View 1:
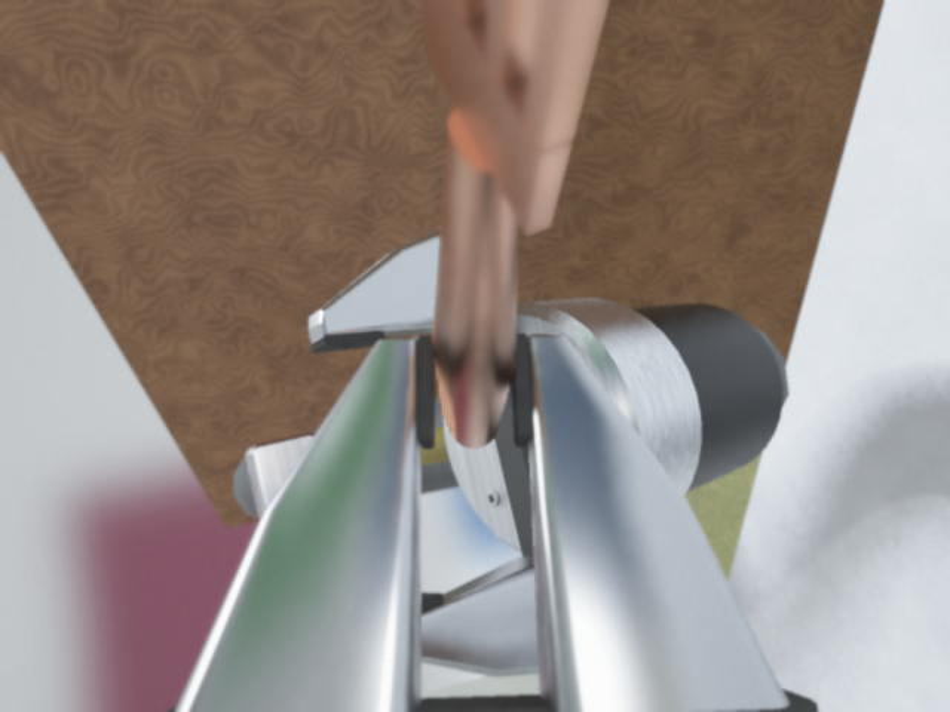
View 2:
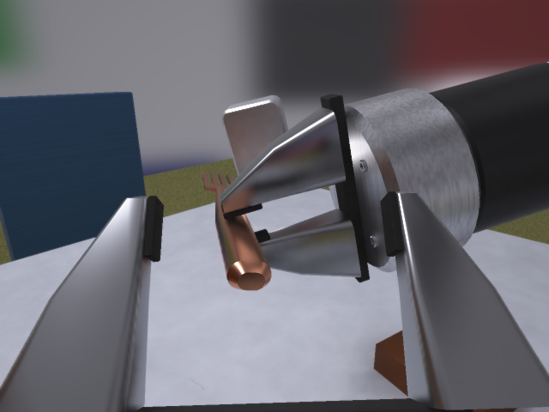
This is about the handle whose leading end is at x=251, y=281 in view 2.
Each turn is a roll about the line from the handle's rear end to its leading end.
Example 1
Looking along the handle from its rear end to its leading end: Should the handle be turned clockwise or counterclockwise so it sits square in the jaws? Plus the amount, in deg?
23.6° clockwise
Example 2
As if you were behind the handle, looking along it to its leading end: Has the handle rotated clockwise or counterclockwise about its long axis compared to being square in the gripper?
counterclockwise
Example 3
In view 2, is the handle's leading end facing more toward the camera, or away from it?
toward
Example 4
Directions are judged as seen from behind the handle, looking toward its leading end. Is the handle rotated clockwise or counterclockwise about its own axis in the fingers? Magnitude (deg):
23.6° counterclockwise
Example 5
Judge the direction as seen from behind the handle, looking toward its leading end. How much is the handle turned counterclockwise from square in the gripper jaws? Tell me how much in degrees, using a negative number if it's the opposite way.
23.6
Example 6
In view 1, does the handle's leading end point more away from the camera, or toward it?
away
